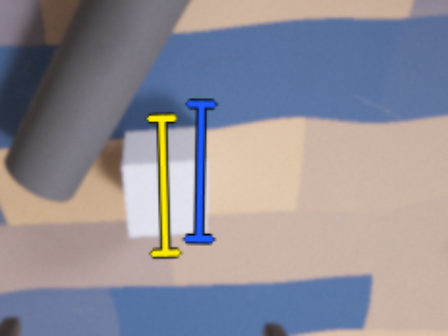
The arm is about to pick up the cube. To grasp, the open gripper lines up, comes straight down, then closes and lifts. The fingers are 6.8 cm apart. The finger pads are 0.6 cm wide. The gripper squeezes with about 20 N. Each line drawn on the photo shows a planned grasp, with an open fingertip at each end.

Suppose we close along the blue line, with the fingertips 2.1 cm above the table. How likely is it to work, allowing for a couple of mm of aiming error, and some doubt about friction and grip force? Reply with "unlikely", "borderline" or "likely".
likely
